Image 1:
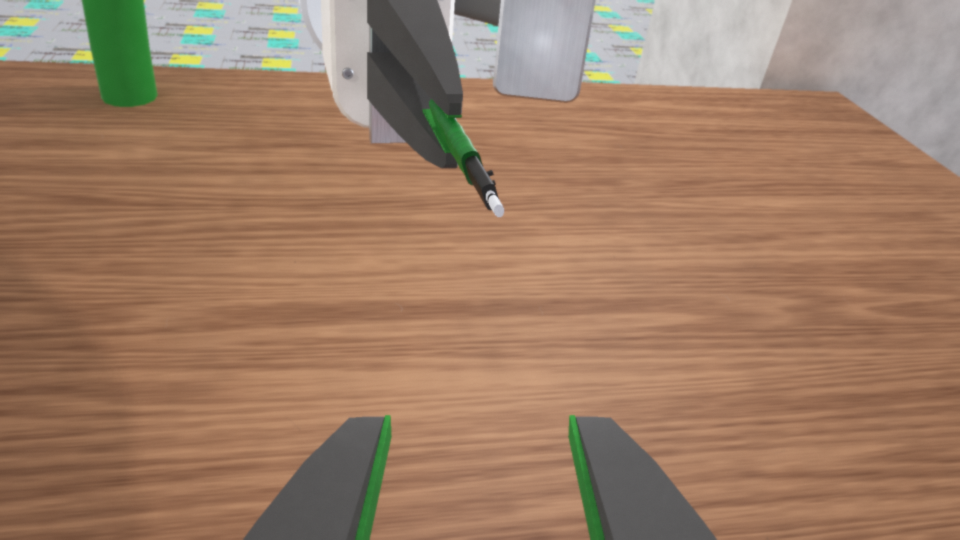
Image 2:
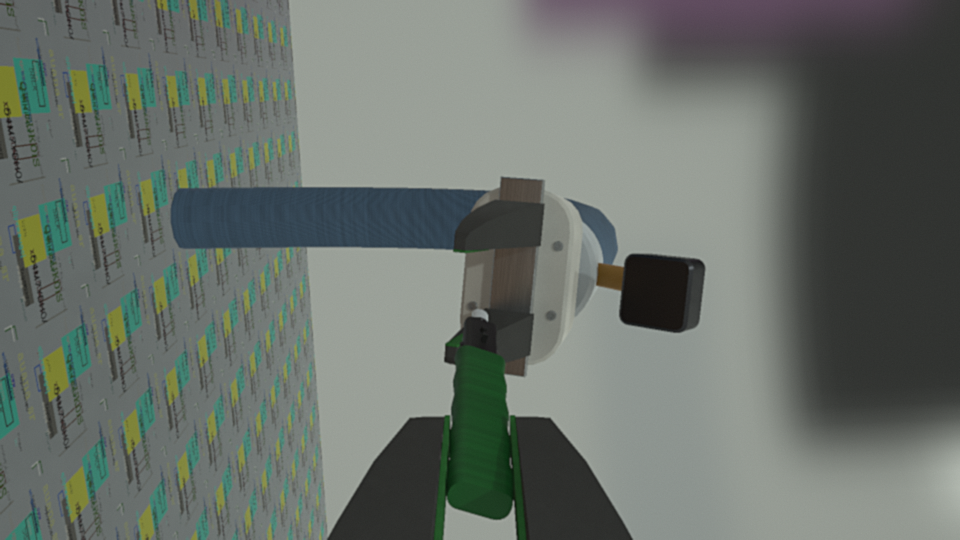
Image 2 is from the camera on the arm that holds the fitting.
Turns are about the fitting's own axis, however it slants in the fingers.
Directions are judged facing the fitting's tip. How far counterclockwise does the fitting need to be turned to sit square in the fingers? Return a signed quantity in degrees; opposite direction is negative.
-20
